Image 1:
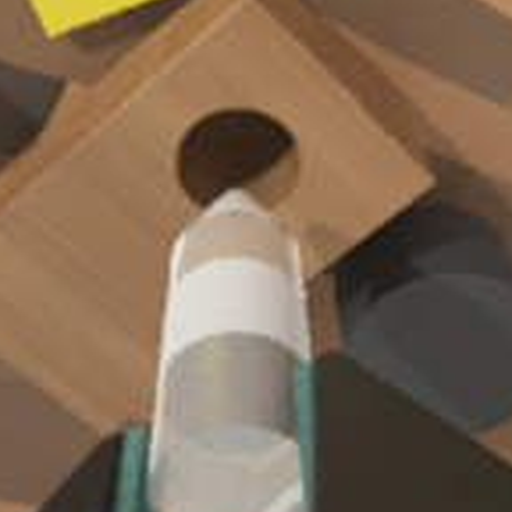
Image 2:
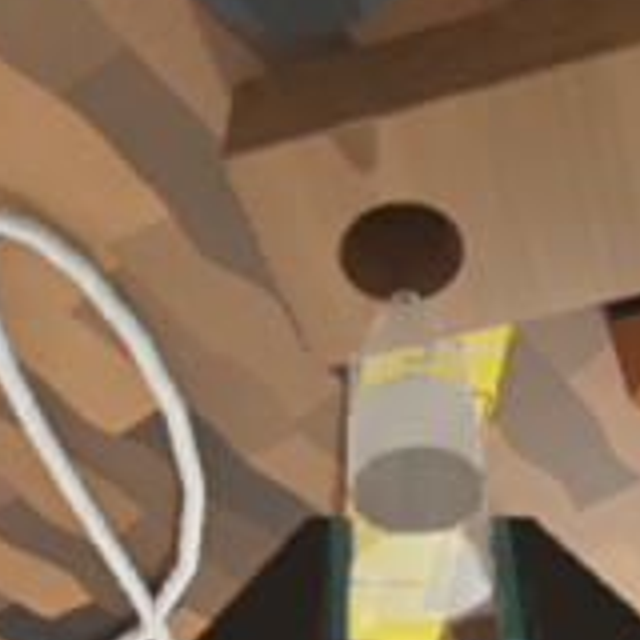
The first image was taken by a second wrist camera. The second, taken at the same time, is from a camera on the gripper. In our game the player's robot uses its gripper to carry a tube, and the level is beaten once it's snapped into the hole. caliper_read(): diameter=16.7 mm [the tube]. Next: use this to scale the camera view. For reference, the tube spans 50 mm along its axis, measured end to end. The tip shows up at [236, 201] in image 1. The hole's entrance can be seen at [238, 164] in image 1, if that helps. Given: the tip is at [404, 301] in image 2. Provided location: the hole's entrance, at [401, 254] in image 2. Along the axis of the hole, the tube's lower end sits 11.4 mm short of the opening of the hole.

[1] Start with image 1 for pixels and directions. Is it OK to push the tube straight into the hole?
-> Yes. It's lined up and straight, so slide it straight in.
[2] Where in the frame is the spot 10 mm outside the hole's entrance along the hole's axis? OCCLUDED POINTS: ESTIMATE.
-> [238, 198]
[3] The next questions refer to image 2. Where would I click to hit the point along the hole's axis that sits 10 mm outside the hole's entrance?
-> [404, 293]
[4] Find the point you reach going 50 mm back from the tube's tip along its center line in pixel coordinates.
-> [422, 577]
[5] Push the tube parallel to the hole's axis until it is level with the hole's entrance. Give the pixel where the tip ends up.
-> [401, 256]
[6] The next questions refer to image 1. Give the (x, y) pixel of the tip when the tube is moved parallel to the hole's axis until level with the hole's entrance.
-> [237, 162]
